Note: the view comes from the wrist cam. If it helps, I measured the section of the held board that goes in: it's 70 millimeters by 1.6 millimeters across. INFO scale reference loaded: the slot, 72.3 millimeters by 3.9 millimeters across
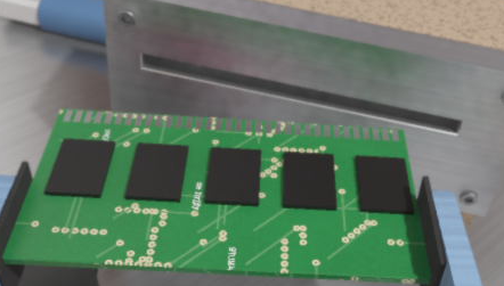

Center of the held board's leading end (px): (234, 121)
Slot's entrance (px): (298, 94)
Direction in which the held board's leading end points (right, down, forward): [0.00, -0.67, 0.74]
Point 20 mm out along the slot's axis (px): (280, 153)
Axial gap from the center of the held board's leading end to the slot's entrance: 15.2 mm
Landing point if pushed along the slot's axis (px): (250, 78)
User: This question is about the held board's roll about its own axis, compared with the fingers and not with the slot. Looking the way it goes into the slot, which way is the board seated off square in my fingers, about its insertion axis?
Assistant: Clockwise
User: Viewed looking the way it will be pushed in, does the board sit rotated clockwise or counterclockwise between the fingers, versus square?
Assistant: clockwise
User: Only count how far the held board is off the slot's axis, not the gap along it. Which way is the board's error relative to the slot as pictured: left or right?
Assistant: Left
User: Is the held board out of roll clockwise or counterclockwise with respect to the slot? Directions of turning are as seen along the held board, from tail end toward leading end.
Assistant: Counterclockwise
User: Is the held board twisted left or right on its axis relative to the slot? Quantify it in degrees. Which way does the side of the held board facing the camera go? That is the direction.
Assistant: 2.3° left
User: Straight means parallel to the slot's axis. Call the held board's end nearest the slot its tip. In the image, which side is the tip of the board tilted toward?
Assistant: Left
